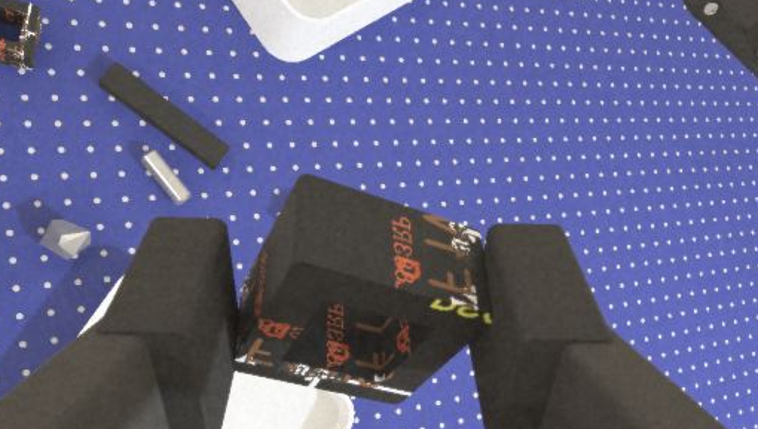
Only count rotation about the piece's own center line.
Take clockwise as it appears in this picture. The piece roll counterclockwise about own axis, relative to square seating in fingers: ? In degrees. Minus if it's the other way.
-24
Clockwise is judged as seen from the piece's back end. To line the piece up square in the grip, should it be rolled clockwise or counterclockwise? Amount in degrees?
counterclockwise, 24°
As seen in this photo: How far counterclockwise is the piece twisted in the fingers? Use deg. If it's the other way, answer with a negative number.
-24
